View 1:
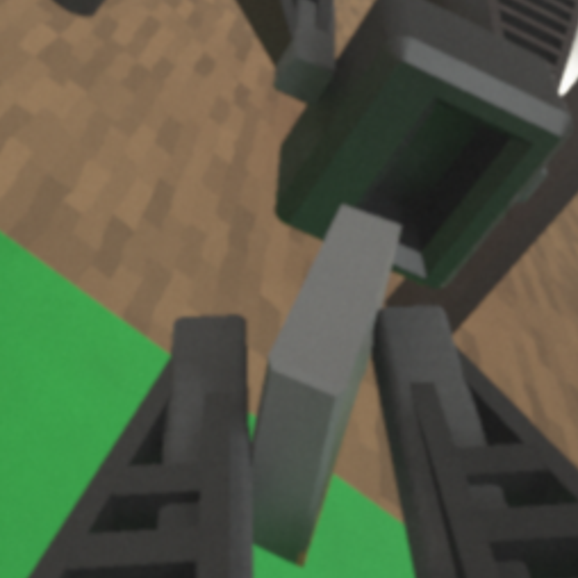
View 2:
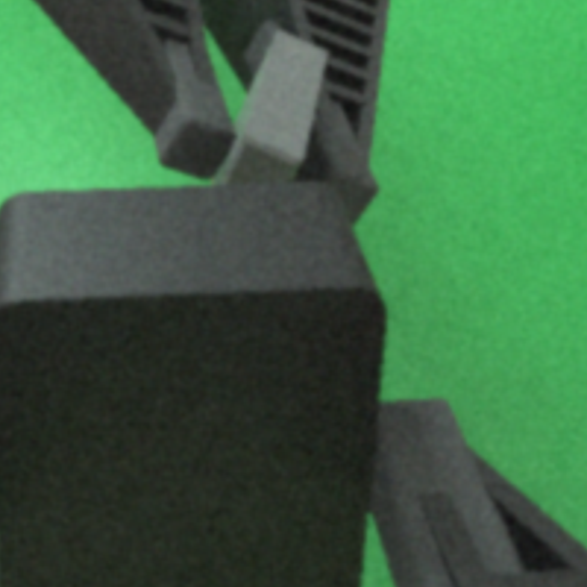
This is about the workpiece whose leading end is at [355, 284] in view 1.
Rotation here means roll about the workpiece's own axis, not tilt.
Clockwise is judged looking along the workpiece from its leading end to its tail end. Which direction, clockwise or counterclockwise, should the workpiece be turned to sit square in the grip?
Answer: clockwise

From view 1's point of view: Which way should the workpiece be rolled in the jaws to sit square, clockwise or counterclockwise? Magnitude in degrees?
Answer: counterclockwise, 10 degrees
